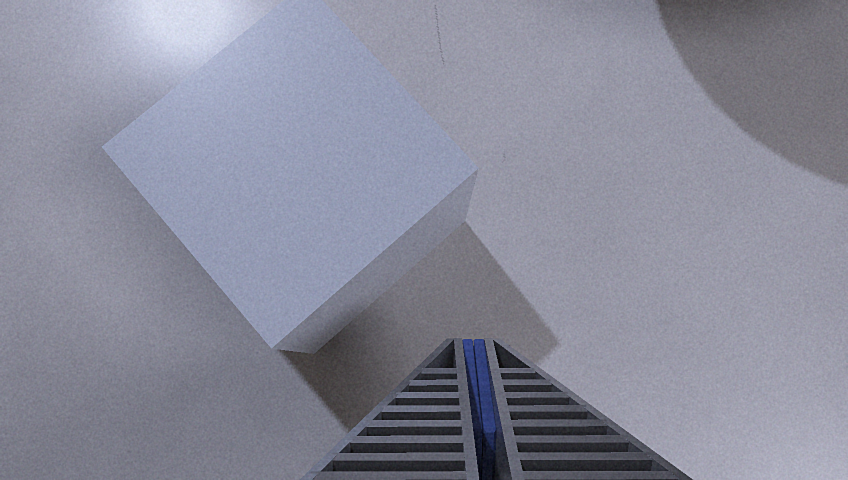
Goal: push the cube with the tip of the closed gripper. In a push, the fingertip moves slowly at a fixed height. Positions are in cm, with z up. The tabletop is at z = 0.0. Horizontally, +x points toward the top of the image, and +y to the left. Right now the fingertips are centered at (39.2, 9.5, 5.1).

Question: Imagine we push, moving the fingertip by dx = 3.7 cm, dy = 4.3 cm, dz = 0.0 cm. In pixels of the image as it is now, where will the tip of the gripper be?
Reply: (285, 204)

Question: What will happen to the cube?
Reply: It slides, and turns clockwise by about 20° (seen from above).
